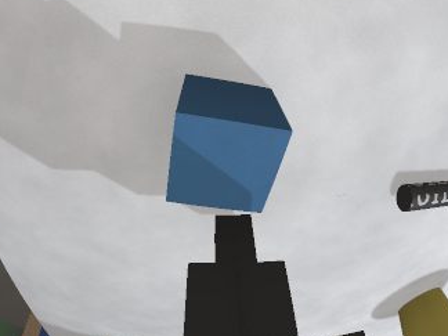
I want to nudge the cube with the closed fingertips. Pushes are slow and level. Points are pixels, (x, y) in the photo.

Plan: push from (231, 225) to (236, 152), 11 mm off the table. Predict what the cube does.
It slides, and turns counterclockwise by about 10° (seen from above).
